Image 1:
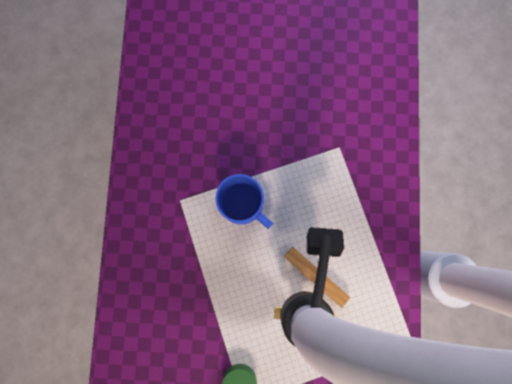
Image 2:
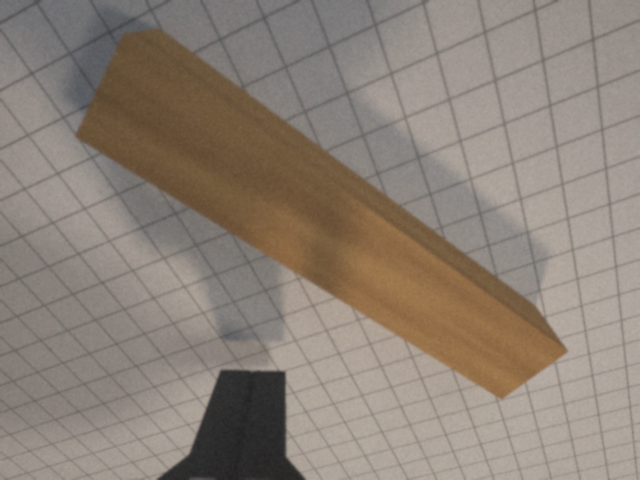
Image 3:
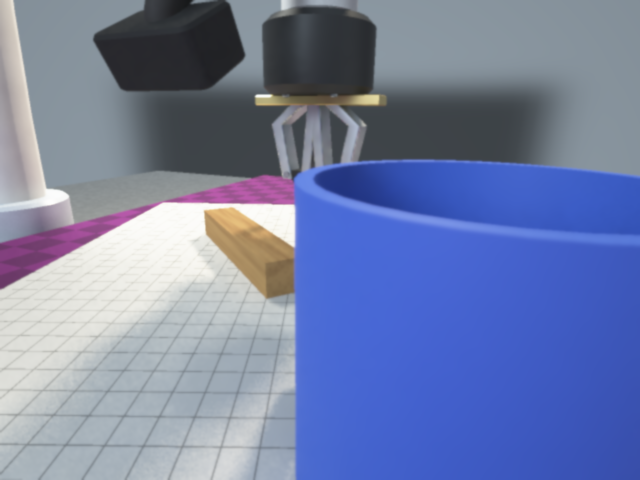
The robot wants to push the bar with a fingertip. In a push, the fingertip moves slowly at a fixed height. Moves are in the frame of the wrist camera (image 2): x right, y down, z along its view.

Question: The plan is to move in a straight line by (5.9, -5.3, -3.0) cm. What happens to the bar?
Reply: It slides, and turns counterclockwise by about 40° (seen from above).

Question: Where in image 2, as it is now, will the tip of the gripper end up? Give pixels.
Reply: (483, 200)

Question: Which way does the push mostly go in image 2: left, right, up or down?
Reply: right

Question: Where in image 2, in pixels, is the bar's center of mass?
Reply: (353, 239)

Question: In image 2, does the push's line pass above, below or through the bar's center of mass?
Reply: Below it

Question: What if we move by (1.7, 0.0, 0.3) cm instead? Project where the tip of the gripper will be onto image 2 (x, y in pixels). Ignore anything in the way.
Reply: (308, 379)
